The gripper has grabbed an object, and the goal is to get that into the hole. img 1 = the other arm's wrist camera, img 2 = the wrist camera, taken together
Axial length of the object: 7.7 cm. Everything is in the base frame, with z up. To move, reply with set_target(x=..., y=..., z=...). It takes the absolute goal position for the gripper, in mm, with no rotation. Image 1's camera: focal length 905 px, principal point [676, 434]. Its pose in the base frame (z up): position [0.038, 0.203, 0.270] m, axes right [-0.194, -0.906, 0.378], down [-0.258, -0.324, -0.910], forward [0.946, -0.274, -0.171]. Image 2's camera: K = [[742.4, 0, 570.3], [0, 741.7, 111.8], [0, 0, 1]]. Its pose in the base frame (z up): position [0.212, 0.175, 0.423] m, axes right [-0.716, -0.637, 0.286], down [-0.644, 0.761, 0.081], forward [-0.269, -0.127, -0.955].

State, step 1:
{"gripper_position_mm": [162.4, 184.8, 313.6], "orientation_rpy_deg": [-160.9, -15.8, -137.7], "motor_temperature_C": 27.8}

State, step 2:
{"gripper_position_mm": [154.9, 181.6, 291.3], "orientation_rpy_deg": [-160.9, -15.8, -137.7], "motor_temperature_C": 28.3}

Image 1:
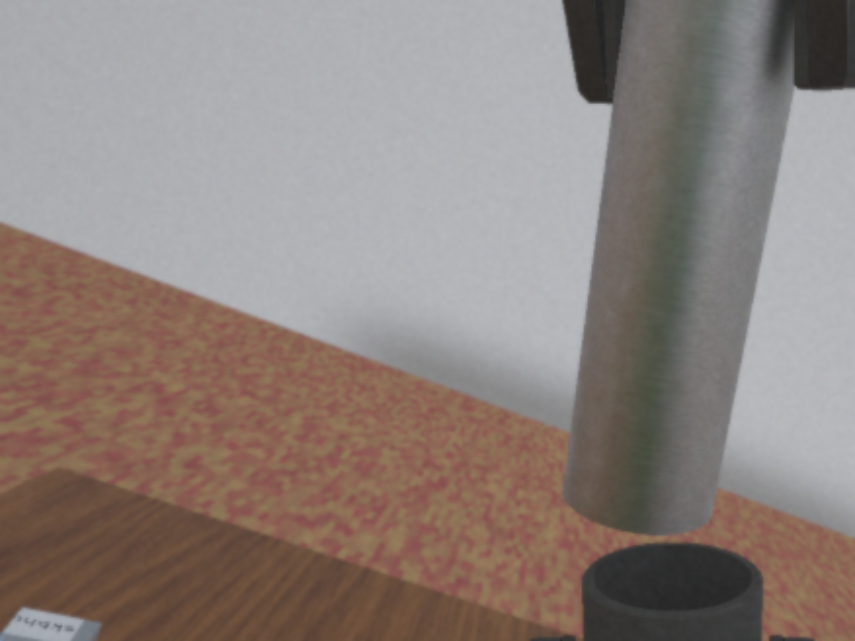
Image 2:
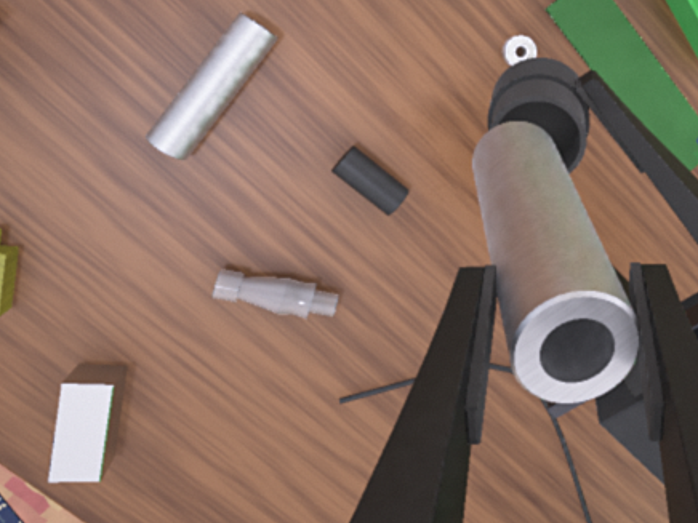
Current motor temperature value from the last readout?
28.3 C

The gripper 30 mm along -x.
set_target(x=124.9, y=181.6, z=291.3)

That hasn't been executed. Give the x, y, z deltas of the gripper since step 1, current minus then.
[-7.5, -3.2, -22.3]
